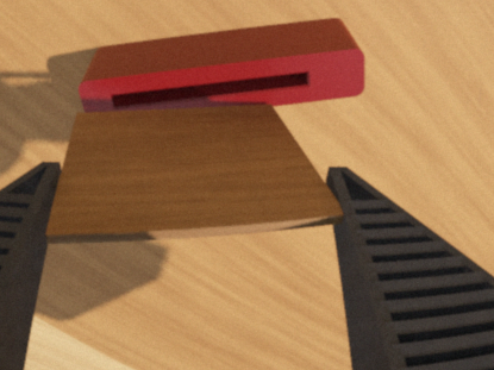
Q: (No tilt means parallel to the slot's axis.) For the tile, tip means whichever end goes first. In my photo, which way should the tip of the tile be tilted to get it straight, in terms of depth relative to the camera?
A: Toward the camera

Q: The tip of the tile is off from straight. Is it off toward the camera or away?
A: away

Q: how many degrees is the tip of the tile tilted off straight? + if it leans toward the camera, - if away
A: -9°

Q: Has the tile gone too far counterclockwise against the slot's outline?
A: No

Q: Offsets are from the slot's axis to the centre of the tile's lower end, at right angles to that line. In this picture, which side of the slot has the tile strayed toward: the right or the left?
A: It has strayed toward the left.

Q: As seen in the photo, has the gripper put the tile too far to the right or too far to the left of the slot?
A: It has put it too far to the left.

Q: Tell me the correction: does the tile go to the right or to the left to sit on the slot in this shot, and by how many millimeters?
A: To the right, 9.1 millimeters

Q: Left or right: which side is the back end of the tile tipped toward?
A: Right

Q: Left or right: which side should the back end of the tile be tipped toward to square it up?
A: Left

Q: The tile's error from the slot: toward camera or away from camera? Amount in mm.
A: Away from camera, 4.5 mm.
